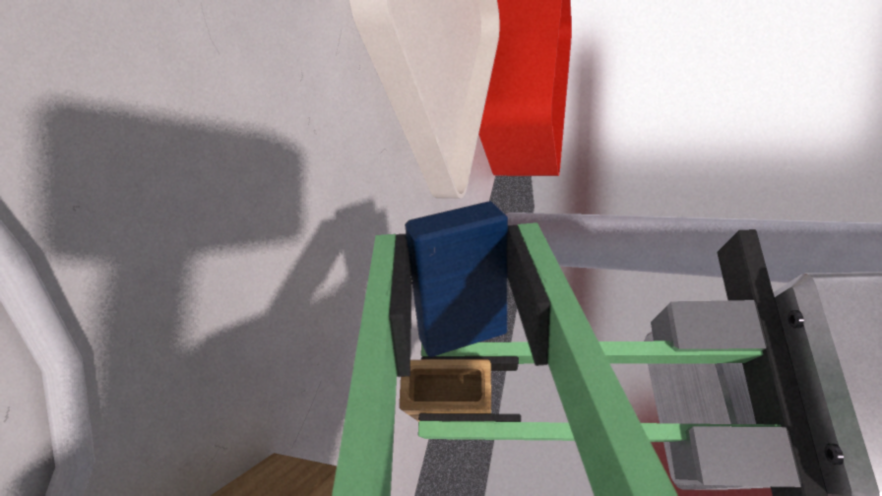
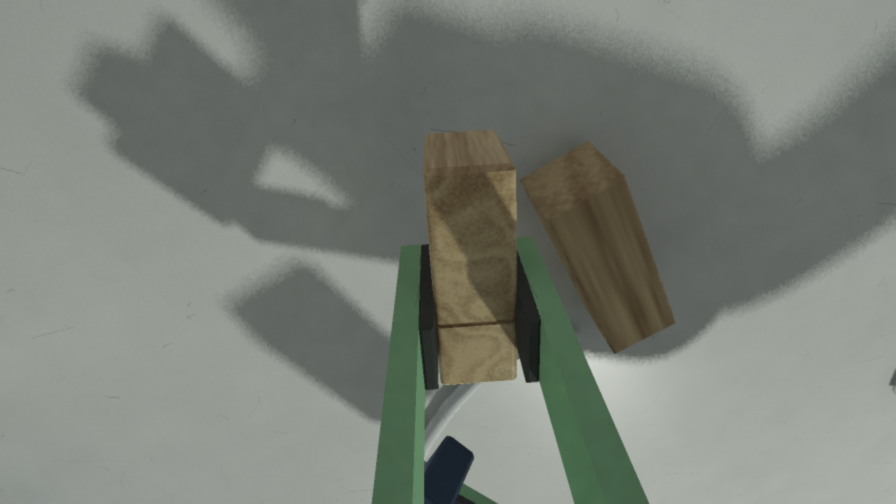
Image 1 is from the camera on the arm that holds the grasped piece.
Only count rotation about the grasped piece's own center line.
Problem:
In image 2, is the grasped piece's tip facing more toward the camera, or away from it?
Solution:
toward

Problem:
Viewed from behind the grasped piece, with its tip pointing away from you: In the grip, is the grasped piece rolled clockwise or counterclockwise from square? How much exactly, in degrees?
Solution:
17° counterclockwise

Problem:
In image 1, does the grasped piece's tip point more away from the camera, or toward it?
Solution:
away
